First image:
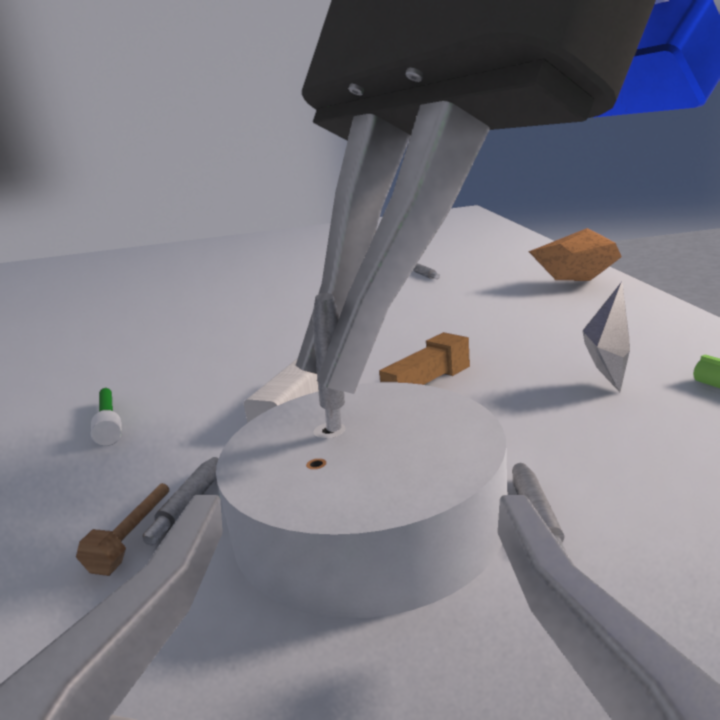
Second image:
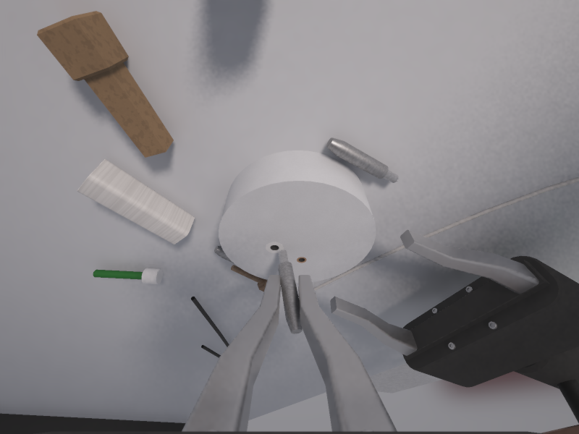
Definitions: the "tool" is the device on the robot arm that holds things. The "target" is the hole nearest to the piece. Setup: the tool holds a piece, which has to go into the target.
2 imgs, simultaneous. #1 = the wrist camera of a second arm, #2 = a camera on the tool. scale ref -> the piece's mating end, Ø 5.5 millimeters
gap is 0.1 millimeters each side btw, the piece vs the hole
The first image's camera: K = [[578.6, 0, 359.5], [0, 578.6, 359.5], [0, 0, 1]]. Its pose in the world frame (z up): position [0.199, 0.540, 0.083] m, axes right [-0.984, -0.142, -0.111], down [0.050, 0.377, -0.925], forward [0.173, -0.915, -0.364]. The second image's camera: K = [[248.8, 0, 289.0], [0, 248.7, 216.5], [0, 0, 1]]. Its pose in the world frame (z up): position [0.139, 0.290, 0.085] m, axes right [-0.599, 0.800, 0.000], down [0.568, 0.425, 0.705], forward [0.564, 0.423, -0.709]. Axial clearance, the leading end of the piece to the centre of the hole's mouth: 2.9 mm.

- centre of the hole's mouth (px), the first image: (329, 430)
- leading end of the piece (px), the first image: (334, 428)
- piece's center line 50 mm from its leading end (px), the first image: (324, 298)
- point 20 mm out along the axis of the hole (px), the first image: (322, 379)
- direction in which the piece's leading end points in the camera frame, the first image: [0.04, 0.87, 0.50]
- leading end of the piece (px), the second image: (282, 251)
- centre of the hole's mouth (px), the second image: (274, 247)
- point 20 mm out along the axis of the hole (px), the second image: (273, 274)
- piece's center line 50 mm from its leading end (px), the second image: (296, 330)
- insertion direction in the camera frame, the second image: [0.00, -0.71, 0.71]
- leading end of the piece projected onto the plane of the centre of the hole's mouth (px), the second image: (282, 248)
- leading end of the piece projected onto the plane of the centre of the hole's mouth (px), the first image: (335, 435)
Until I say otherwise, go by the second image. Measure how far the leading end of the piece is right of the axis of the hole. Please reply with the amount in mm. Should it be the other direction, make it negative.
+5
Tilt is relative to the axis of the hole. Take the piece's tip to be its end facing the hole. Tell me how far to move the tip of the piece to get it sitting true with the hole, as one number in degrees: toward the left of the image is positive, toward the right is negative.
-9°
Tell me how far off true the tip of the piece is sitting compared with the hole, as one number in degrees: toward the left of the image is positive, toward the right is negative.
9°
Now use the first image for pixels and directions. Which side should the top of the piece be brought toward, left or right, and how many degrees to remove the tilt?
Left, 3°
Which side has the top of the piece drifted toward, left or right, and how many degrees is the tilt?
Right, 3°
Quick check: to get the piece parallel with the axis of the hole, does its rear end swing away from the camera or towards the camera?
away
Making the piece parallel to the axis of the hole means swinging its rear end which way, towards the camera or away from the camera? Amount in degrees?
away, 9°
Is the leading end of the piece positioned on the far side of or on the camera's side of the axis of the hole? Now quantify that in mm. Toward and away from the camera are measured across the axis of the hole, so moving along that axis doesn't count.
camera's side, 5 mm
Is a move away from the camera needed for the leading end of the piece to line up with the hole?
yes
